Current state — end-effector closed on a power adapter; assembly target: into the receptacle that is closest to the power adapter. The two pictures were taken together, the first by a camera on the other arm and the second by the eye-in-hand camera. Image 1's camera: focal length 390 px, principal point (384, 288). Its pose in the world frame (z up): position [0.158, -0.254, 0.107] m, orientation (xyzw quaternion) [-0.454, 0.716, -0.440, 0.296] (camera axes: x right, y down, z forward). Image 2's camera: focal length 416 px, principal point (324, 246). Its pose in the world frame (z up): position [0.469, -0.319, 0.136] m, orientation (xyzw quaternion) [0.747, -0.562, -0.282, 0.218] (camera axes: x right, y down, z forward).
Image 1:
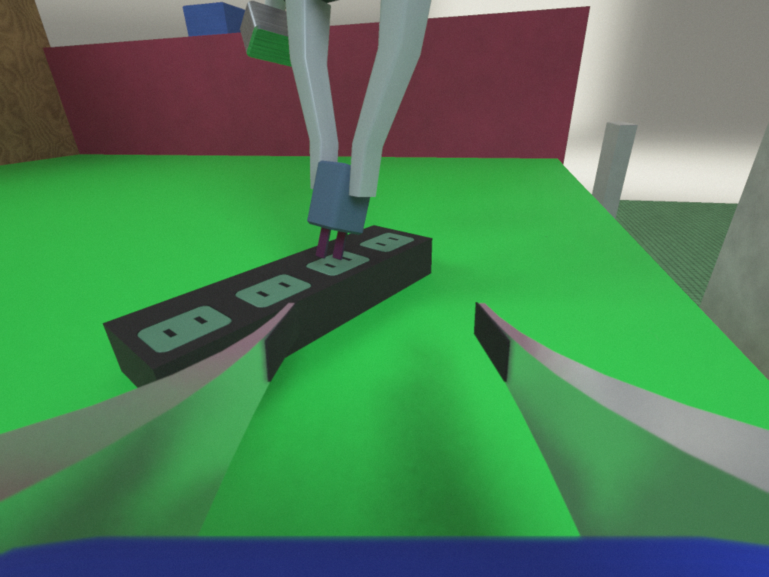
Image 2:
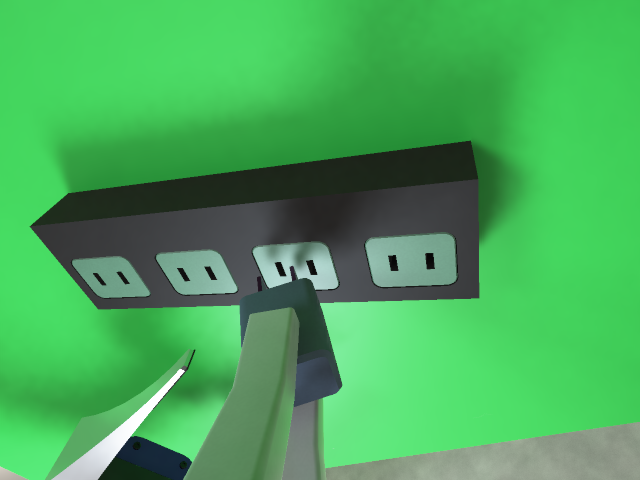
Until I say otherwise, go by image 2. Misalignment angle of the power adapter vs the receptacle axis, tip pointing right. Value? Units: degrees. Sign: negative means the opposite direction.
-19
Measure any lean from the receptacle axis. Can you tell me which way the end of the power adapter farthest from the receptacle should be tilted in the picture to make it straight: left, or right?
Left
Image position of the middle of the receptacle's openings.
(296, 268)
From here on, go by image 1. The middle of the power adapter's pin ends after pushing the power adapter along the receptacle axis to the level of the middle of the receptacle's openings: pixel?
(329, 265)
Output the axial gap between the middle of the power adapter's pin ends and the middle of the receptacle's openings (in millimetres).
4.3 mm
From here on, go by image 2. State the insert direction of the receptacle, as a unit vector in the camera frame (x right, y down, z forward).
[0.18, -0.64, 0.75]
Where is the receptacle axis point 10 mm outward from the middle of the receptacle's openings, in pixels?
(289, 287)
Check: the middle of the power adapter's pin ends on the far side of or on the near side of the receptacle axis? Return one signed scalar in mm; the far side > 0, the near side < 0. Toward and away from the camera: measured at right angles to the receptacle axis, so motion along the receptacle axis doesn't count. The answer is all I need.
3.1
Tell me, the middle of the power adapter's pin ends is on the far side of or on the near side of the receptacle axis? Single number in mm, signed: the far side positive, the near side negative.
3.1
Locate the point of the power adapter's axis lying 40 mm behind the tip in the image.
(291, 361)
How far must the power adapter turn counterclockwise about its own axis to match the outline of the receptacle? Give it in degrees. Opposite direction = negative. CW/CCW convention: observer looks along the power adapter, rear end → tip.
0
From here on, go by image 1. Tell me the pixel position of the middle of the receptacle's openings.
(338, 262)
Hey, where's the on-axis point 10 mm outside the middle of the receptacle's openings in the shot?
(336, 245)
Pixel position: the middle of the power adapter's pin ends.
(328, 258)
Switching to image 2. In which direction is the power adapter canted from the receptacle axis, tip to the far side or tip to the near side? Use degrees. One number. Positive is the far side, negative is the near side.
11
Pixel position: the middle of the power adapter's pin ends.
(277, 276)
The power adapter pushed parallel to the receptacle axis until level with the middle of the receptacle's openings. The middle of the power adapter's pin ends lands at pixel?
(280, 269)
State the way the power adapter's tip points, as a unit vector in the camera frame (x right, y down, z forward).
[-0.19, -0.58, 0.79]
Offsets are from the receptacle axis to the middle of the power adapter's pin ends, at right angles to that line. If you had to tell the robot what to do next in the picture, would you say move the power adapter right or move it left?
I'd say move it right.
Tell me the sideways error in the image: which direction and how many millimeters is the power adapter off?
Left, 5.6 mm
